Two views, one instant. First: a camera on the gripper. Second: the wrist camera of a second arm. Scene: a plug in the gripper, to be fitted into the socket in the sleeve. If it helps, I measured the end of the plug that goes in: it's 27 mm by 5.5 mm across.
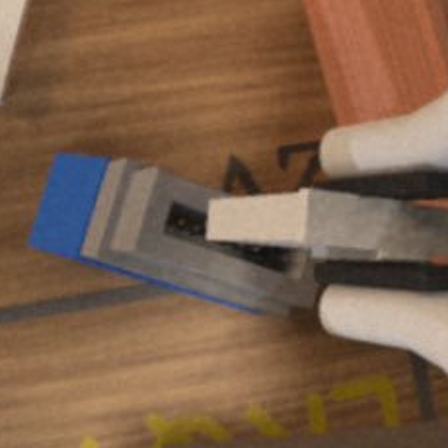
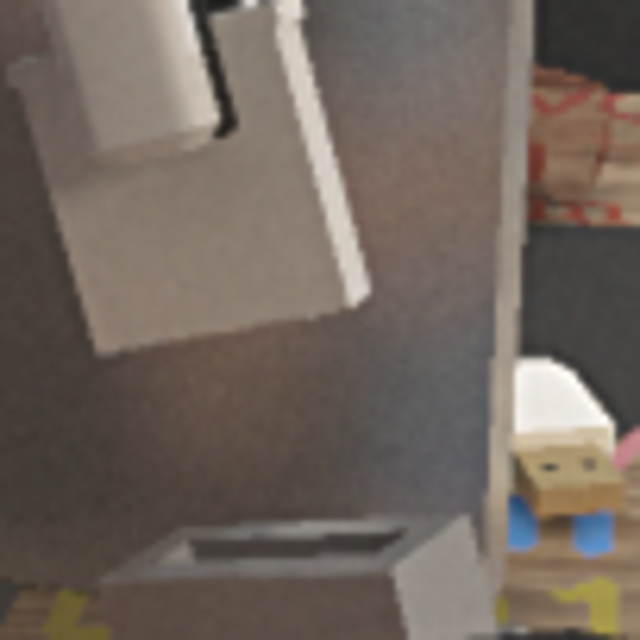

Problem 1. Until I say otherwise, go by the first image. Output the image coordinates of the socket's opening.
[238, 241]
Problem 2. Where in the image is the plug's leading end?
[290, 228]
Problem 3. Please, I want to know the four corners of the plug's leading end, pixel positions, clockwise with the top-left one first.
[208, 200], [367, 218], [364, 253], [205, 239]
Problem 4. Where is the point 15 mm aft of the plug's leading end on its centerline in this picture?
[345, 227]
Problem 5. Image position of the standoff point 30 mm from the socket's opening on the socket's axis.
[325, 243]
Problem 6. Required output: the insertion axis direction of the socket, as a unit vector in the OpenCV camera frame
[-0.54, 0.00, 0.84]
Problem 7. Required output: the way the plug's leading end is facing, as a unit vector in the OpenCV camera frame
[-0.56, 0.00, 0.83]
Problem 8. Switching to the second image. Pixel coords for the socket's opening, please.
[279, 547]
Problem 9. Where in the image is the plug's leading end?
[233, 325]
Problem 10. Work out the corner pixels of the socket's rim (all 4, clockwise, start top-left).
[153, 563], [188, 540], [409, 530], [377, 554]
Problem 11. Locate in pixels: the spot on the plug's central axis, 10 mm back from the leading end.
[205, 226]
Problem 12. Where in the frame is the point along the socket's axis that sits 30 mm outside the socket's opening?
[203, 257]
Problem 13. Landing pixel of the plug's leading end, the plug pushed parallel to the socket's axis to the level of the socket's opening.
[292, 552]
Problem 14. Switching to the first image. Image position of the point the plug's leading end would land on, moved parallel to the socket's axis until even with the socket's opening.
[227, 228]
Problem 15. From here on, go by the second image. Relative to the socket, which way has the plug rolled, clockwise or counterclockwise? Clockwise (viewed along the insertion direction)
Counterclockwise
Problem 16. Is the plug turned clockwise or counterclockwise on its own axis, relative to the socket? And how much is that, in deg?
Counterclockwise, 12.6°
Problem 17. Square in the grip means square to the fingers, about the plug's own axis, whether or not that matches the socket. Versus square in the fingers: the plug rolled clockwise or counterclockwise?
Clockwise
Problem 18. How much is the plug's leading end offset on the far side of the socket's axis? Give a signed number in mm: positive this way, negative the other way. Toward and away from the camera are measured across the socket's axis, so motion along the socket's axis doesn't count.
-3
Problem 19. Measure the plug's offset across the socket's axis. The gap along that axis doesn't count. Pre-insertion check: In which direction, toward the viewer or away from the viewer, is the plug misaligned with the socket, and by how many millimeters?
Toward the viewer, 3 mm
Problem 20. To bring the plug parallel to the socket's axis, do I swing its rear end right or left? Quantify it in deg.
Right, 1.2°
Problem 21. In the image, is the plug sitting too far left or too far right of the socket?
Right
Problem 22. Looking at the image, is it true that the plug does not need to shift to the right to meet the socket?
Yes
